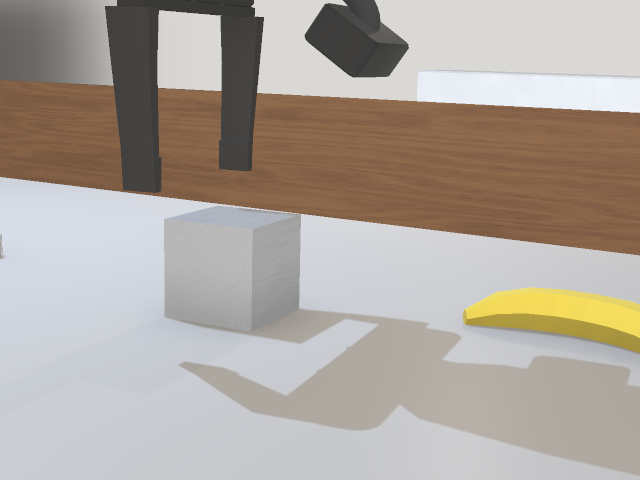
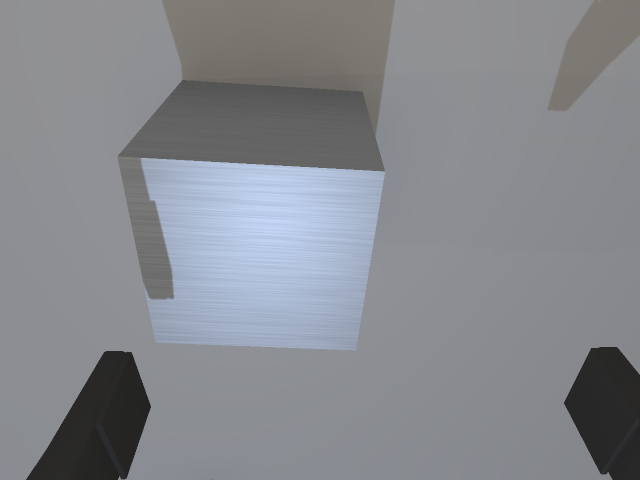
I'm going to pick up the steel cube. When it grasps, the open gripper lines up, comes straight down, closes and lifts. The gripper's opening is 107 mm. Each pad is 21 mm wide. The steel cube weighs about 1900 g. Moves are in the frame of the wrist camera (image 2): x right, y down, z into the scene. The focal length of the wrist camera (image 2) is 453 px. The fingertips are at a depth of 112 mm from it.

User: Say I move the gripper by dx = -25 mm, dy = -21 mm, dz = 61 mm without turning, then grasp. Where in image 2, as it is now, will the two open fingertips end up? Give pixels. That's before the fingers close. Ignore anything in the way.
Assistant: [138, 274] and [420, 272]

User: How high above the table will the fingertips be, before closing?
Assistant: 26 mm

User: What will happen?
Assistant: It swings in the fingers, since they grip too far from its center of mass.

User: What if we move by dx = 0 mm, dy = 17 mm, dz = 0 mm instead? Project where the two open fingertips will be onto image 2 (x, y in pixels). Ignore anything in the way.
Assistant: [142, 447] and [576, 443]

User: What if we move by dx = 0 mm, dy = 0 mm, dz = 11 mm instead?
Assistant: [158, 368] and [552, 365]

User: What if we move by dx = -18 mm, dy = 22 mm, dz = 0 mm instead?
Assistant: [71, 469] and [505, 464]
